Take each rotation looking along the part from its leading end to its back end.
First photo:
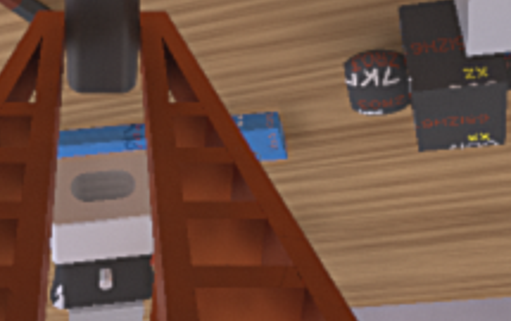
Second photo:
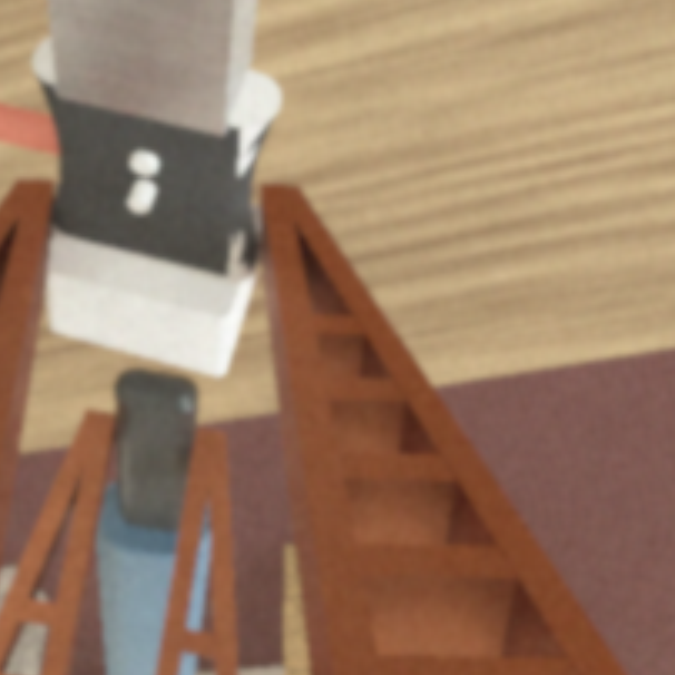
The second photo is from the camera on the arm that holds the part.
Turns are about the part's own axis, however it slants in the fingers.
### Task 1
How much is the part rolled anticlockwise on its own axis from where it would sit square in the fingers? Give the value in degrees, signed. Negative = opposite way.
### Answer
16
